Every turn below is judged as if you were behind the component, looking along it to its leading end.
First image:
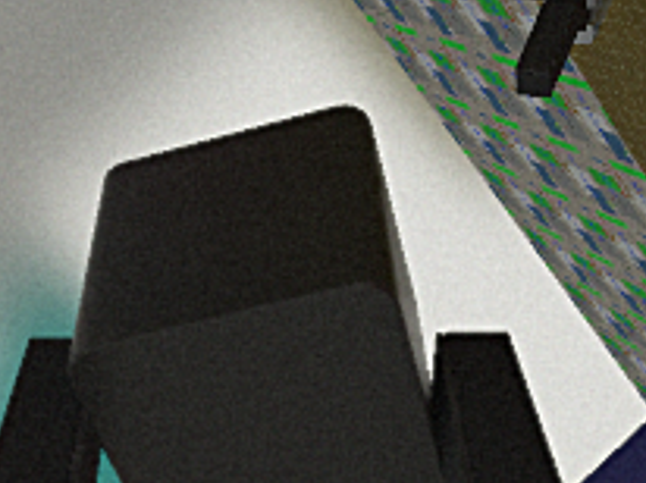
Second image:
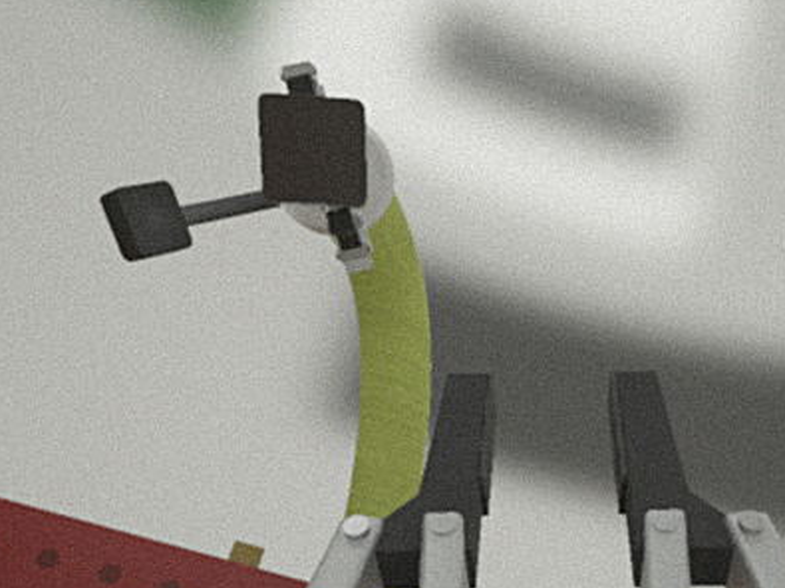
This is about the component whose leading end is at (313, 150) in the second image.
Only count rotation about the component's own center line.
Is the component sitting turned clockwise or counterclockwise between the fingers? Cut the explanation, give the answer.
Counterclockwise
